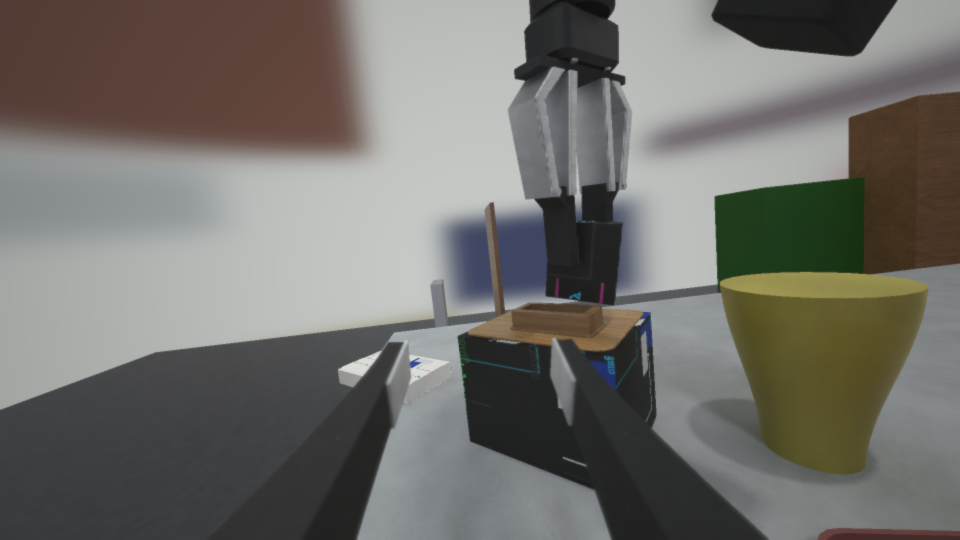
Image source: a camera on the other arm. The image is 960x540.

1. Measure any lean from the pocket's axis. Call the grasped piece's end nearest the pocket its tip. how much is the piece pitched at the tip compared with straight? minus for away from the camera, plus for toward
-5°
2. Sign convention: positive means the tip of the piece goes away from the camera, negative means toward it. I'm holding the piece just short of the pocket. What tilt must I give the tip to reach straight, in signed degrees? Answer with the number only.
-5
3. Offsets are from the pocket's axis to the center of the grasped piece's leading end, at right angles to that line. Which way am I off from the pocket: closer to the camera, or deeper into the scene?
Deeper into the scene.
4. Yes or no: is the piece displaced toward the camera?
No
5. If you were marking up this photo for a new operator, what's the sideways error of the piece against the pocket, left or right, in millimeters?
Right, 18.6 mm
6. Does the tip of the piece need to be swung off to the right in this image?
Yes.
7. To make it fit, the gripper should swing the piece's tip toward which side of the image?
Right
